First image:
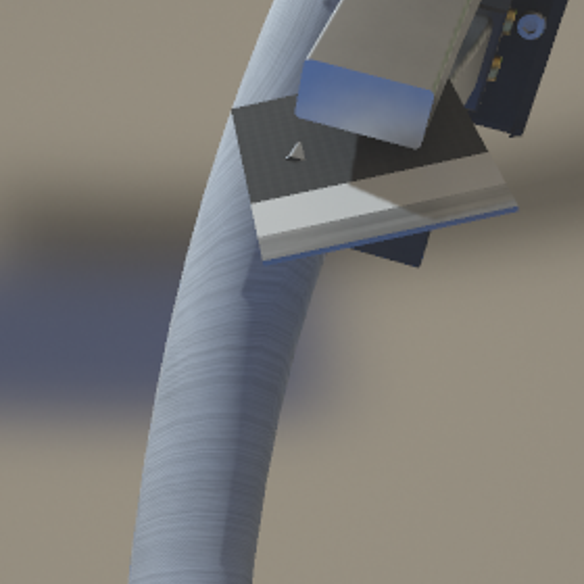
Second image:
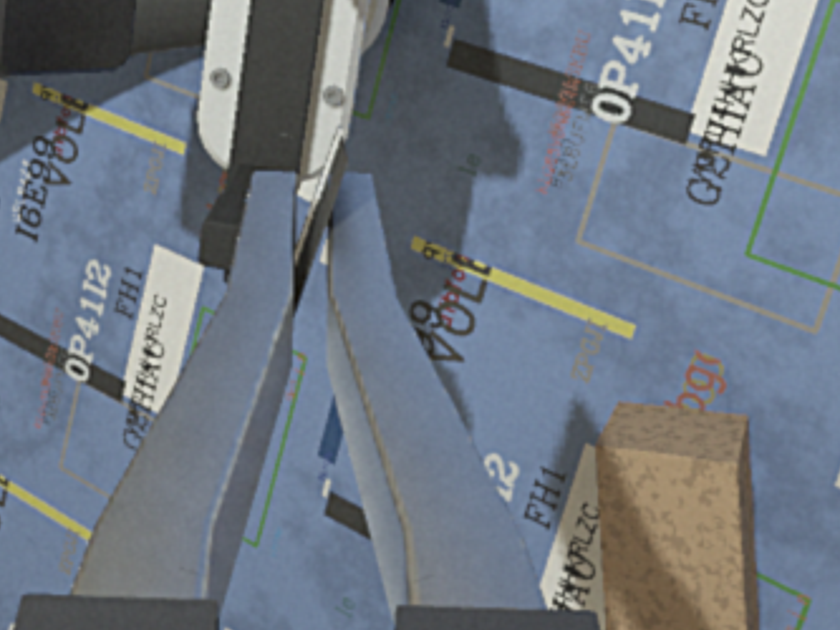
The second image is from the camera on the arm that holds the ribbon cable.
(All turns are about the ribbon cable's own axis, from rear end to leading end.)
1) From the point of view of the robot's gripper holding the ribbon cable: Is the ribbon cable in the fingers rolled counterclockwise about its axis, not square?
No
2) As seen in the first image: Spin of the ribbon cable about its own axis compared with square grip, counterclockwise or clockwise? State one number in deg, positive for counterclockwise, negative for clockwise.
18
